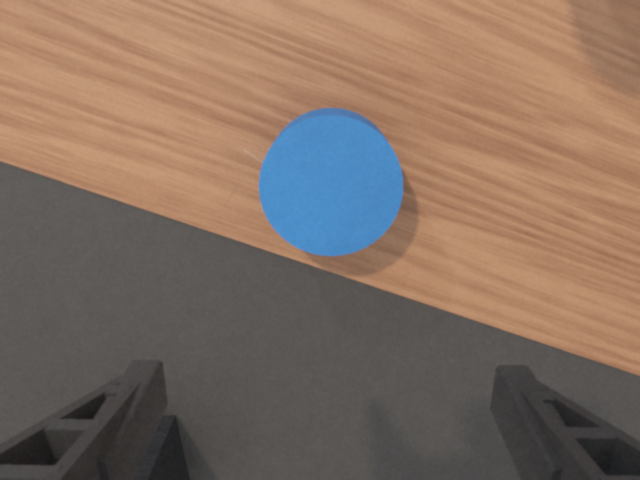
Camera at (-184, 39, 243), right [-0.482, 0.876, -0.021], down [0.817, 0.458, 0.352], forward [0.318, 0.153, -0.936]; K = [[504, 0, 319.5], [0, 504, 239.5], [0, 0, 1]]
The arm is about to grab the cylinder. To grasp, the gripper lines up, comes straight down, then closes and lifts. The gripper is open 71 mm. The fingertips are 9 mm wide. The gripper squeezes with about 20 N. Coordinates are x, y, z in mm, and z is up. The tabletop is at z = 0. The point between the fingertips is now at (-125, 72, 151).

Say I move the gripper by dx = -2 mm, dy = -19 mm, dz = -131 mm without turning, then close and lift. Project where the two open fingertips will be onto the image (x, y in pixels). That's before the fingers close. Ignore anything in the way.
(217, 184) and (373, 185)

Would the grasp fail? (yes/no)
yes

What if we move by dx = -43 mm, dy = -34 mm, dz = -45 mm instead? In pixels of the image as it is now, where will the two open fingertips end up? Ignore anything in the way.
(161, 105) and (431, 106)

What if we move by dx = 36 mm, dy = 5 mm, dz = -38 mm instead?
(175, 397) and (402, 400)

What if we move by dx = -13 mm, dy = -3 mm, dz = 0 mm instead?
(176, 332) and (516, 337)

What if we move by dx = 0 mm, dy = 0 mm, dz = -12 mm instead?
(180, 353) and (477, 357)

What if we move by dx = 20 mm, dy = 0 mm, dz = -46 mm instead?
(186, 339) and (410, 341)

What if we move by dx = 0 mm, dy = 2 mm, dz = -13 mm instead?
(189, 352) and (481, 356)

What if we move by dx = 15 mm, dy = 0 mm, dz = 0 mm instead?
(141, 429) and (454, 434)

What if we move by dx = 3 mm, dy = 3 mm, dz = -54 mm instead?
(223, 288) and (444, 290)
